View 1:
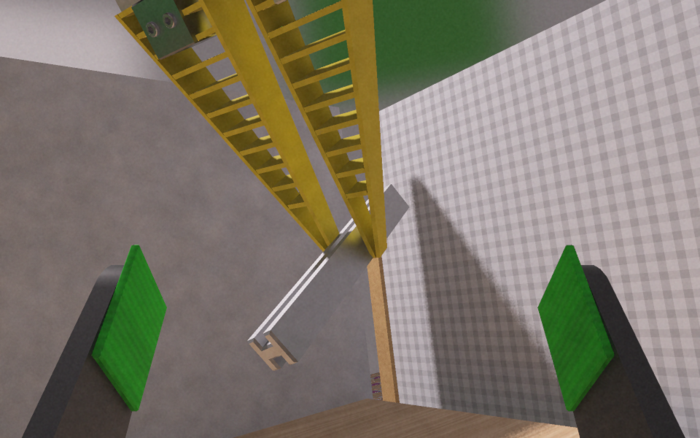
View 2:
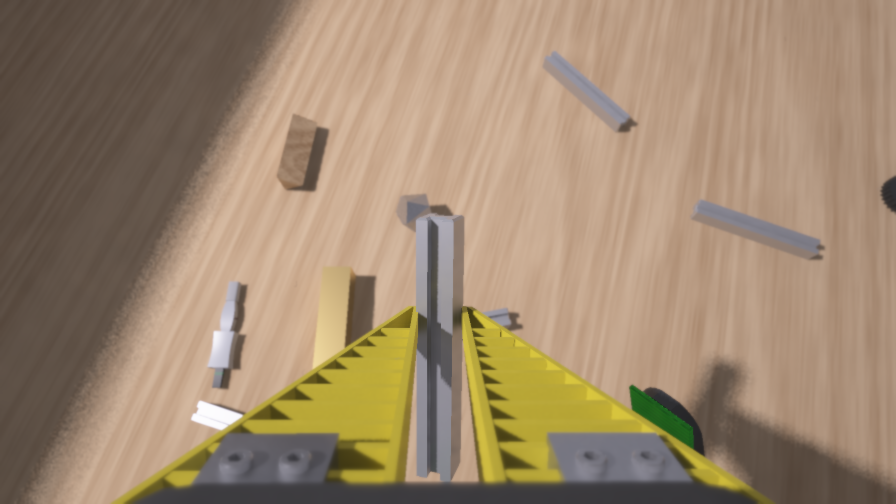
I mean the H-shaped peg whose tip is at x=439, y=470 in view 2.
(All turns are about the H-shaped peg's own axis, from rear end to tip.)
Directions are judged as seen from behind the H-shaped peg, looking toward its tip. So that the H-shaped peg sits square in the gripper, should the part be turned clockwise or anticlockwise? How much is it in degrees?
anticlockwise, 19°
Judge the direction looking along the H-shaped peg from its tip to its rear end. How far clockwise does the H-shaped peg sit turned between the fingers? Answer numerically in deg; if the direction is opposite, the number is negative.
-19
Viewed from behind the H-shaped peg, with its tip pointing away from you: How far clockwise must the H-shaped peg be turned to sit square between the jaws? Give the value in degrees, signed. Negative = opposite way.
-19
